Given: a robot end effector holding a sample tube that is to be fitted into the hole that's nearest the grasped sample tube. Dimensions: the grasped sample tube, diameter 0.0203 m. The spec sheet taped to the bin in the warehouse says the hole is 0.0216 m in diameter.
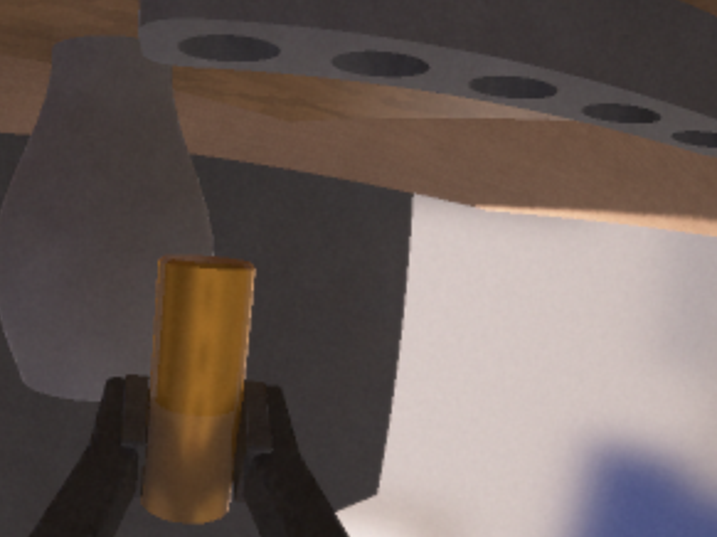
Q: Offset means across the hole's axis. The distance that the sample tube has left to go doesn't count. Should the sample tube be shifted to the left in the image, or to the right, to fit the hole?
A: It should be shifted to the right.
